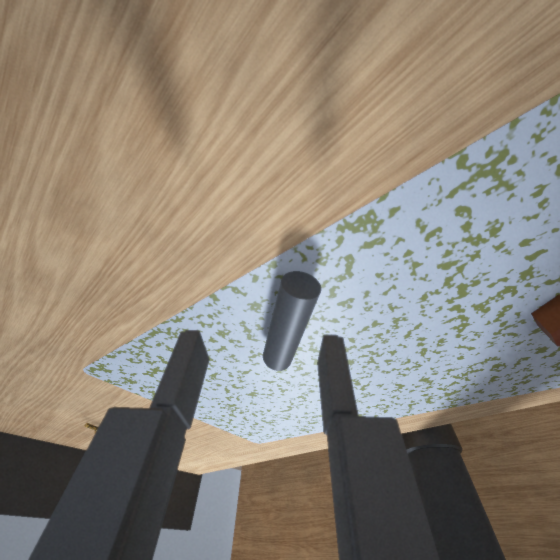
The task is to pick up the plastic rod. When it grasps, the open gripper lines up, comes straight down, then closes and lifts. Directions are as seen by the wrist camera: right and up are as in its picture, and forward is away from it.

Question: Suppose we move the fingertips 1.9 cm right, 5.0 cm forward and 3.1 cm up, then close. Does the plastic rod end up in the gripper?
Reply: Yes.
